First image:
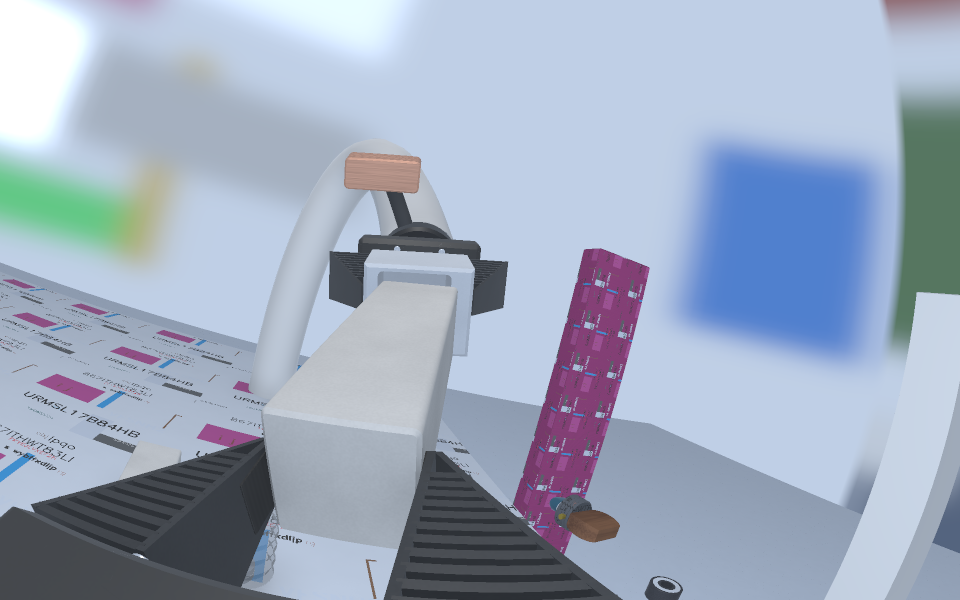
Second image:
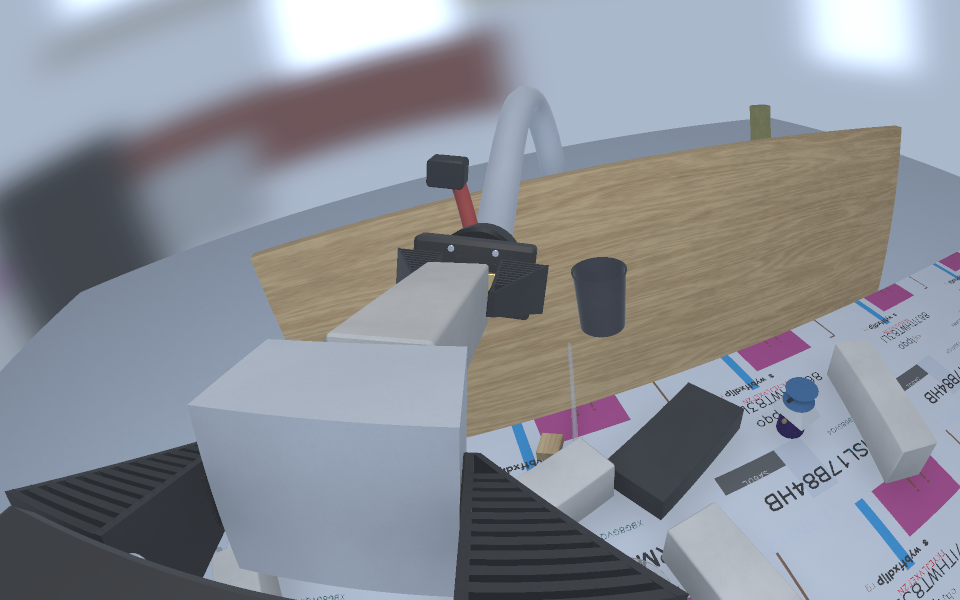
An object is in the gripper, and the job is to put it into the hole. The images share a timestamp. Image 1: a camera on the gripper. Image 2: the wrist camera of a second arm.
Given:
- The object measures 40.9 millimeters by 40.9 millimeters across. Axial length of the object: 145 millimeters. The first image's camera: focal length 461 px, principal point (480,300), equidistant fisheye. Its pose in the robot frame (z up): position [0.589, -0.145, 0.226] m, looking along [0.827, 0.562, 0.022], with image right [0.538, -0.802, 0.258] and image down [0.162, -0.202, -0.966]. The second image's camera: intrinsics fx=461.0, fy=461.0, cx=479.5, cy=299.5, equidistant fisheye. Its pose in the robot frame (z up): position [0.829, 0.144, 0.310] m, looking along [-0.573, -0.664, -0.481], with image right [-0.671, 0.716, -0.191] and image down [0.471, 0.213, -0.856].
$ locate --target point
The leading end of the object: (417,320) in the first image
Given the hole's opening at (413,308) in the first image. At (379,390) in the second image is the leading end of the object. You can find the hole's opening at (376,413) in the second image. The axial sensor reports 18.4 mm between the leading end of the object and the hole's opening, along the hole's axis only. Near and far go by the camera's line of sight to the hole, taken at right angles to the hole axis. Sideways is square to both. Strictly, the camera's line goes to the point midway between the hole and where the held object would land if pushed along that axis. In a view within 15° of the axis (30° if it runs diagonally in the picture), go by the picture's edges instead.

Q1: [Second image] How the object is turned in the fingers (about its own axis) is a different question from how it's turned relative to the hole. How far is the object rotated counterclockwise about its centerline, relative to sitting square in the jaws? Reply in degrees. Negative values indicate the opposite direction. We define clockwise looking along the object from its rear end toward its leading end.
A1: -4

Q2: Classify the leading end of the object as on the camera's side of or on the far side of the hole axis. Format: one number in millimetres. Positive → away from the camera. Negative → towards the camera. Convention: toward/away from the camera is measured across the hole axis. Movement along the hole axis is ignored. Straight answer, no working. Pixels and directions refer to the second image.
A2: 1.9

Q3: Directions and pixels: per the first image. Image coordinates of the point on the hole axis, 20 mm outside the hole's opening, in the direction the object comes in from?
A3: (412,319)

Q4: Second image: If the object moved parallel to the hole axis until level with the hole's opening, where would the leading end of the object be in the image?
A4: (368,415)

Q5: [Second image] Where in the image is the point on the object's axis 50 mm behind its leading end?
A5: (417,343)

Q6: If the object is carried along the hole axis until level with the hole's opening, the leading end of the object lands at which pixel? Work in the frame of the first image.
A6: (417,310)

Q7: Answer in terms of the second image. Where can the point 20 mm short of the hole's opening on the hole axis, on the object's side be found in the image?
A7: (387,387)

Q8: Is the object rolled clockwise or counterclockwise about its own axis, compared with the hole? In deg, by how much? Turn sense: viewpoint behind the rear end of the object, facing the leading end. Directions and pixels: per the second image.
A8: 0°

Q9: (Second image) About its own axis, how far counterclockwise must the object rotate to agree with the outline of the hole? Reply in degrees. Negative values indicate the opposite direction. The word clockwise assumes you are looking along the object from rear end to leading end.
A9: 0

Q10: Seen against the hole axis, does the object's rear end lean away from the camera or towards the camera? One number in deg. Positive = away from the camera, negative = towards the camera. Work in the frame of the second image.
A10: -4

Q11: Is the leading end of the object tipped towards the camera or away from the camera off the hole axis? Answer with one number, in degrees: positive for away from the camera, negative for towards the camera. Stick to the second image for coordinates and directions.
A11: 4

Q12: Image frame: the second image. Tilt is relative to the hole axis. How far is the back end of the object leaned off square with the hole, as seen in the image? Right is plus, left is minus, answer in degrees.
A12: 7°

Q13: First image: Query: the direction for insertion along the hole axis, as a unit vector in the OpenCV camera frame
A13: [-0.13, -0.27, 0.95]
